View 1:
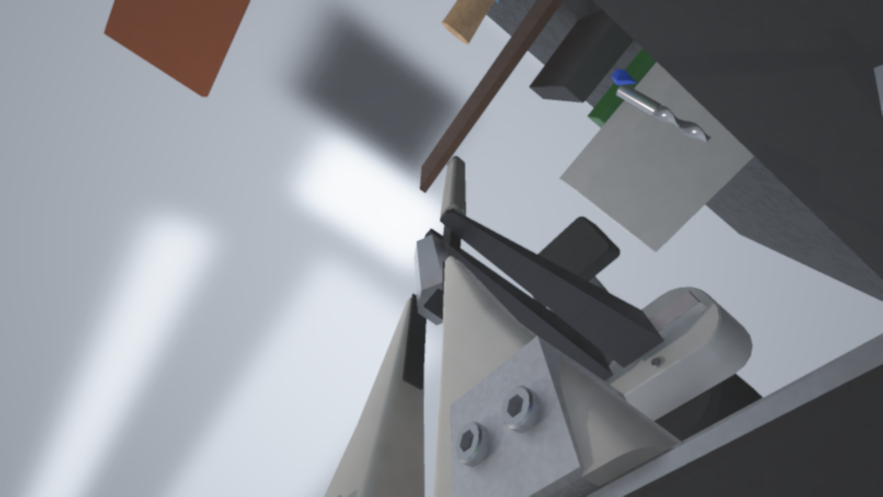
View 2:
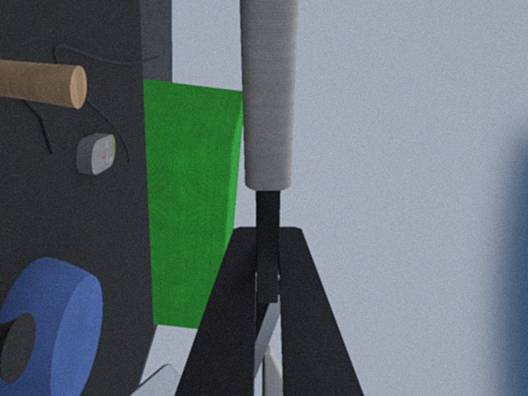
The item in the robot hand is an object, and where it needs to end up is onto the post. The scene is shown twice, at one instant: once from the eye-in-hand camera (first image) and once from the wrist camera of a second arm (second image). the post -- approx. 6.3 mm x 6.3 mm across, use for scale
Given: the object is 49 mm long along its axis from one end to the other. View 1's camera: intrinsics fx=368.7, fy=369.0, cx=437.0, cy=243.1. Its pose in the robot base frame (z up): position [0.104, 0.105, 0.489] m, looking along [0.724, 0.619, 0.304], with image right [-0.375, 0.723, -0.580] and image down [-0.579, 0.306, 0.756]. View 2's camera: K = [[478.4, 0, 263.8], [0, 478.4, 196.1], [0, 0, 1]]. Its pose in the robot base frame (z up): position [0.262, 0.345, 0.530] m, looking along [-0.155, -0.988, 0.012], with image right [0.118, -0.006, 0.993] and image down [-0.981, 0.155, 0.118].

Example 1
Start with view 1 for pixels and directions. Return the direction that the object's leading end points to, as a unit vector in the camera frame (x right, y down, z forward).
[-0.08, -0.28, 0.96]
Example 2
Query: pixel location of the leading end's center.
[429, 250]
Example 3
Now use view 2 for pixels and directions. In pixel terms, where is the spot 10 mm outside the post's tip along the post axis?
[267, 316]
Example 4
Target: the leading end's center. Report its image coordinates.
[270, 285]
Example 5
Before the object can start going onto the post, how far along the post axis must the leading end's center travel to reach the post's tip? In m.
0.0064 m
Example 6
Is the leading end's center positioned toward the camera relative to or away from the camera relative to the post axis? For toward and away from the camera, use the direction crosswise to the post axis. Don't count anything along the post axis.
away
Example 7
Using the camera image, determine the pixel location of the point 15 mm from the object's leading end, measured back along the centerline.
[260, 314]
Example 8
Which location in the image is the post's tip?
[267, 295]
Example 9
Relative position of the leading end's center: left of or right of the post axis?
right
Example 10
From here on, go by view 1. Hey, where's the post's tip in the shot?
[450, 255]
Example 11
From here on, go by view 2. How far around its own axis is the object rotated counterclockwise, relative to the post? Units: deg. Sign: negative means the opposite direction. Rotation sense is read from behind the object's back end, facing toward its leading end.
0
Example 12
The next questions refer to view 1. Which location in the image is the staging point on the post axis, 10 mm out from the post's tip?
[449, 267]
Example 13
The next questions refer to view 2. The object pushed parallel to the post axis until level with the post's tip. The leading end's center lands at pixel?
[270, 272]
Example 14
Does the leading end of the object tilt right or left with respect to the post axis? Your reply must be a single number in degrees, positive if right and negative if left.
+13
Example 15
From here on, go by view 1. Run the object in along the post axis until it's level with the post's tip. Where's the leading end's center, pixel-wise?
[430, 243]
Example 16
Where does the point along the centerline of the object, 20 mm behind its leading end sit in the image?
[432, 267]
